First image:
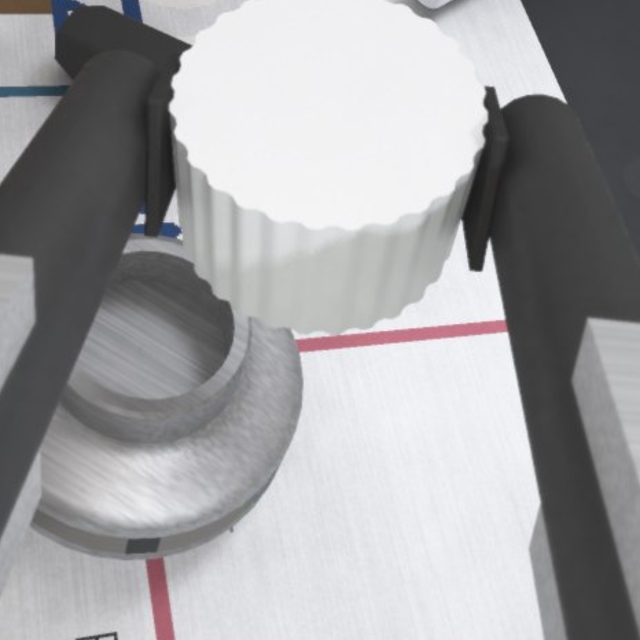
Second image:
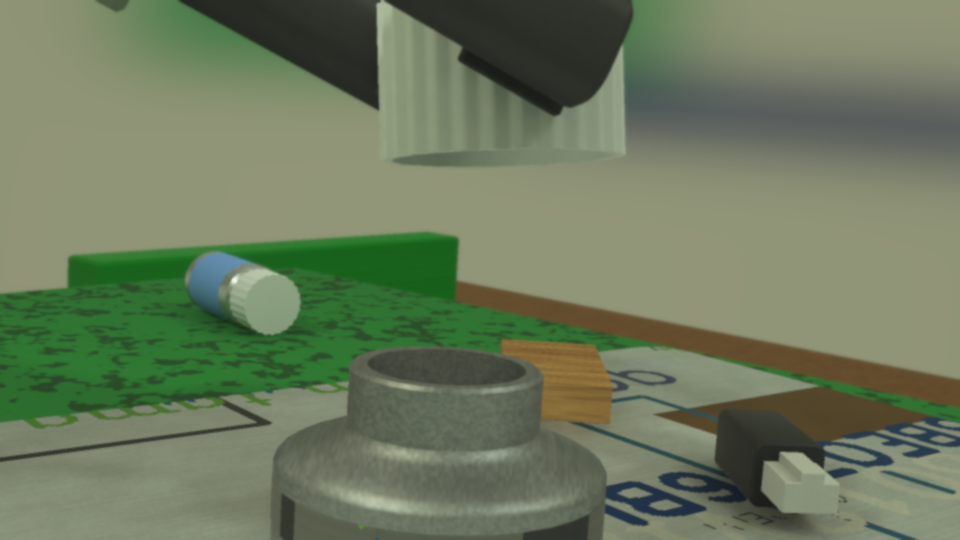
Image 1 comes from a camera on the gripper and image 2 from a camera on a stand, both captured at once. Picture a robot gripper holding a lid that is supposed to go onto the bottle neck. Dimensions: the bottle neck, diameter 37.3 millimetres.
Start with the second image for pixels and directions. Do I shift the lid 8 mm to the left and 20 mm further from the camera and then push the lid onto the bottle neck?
No. Tilt the lid's upper end 5 degrees to the right and 8 degrees nearer to the camera, pivoting on its bottom. Then make that move, and guide it straight on.
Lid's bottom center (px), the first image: [317, 214]
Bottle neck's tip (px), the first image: [150, 321]
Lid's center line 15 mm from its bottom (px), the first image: [323, 152]
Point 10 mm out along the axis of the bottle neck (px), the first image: [155, 292]
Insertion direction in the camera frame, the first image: [-0.21, 0.57, 0.80]
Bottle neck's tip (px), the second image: [446, 366]
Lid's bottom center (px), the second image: [502, 158]
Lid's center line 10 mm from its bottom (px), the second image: [501, 100]
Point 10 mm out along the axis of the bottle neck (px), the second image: [450, 314]
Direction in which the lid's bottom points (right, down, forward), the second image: [0.03, 1.00, 0.01]
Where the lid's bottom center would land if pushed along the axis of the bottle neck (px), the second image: [487, 394]
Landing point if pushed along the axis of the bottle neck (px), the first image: [268, 345]

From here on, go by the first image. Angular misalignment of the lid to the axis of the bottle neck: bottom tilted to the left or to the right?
Right
